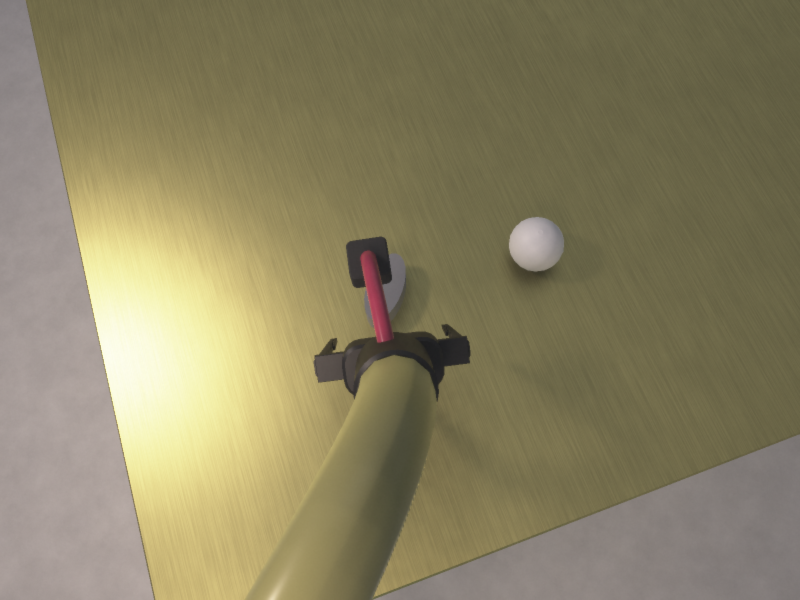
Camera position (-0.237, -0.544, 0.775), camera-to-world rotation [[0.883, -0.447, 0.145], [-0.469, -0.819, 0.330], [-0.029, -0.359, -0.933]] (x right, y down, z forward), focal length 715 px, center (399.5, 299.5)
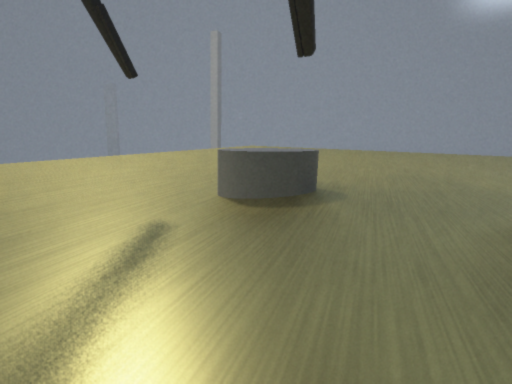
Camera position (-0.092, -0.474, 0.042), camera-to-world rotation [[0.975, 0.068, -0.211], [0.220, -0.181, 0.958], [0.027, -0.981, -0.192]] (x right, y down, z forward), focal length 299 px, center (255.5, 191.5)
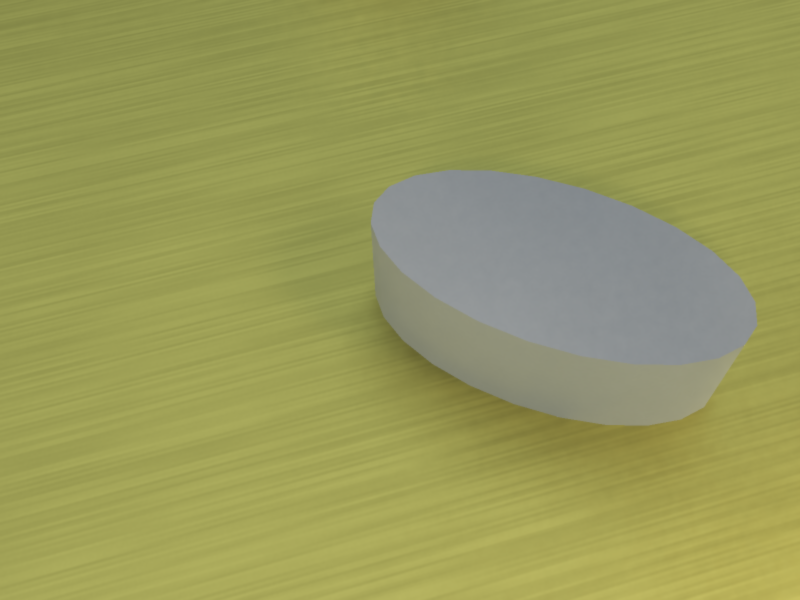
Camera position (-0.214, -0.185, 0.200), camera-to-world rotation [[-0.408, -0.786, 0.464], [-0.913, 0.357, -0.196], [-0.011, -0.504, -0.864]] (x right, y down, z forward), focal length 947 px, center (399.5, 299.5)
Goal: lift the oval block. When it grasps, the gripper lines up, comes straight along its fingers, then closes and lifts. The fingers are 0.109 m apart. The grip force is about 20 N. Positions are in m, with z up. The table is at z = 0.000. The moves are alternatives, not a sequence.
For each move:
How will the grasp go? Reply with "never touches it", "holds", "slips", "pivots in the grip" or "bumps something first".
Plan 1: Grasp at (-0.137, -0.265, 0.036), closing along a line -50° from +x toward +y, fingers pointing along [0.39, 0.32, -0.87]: never touches it
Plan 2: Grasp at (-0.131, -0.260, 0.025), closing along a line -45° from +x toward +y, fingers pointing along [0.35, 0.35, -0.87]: holds
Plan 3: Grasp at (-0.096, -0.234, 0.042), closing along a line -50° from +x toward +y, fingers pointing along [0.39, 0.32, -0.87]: never touches it
